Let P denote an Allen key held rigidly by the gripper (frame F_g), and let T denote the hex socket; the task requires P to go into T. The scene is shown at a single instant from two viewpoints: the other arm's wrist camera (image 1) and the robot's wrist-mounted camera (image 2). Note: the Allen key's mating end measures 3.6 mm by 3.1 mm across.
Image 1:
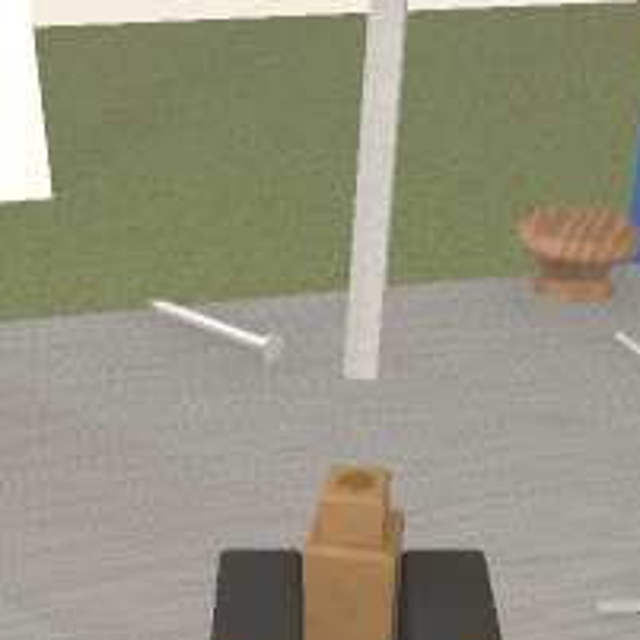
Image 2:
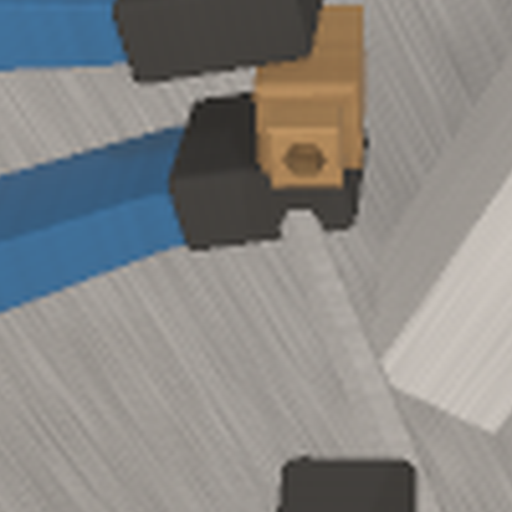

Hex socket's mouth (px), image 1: [357, 481]
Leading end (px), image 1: [361, 378]
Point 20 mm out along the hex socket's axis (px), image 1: [363, 291]
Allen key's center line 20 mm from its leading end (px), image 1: [377, 158]
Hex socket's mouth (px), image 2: [304, 160]
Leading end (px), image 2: [299, 224]
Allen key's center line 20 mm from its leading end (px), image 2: [353, 352]
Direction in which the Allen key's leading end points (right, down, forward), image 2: [-0.26, -0.55, 0.79]
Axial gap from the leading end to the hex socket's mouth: 11.2 mm
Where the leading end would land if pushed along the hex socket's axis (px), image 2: [306, 160]
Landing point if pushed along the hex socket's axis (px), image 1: [357, 480]

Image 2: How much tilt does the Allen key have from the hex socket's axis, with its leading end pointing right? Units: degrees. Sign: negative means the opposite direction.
-15

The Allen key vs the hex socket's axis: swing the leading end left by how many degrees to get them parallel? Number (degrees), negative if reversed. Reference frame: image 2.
-15

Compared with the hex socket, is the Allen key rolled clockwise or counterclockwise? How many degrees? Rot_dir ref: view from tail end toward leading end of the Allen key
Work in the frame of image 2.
Unclear from this view: probably between 30° clockwise and 1° counterclockwise. A closer look or another angle would help.

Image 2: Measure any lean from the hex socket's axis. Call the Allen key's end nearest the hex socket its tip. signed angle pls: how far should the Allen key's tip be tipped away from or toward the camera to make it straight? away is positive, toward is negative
-2°
